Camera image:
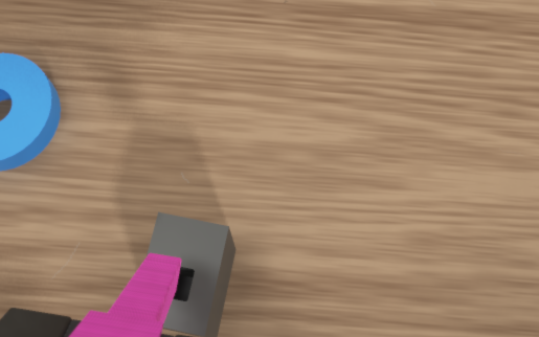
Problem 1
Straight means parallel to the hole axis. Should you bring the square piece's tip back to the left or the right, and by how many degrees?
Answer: The right, 3°
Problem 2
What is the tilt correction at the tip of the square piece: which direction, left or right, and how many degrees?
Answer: Right, 3°
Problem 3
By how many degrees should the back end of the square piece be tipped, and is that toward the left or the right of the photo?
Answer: 3°, toward the left.
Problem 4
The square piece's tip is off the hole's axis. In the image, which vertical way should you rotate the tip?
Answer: Down
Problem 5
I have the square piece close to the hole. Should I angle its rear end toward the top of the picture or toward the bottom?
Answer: Top
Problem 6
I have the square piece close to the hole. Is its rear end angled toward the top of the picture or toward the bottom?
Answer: Bottom
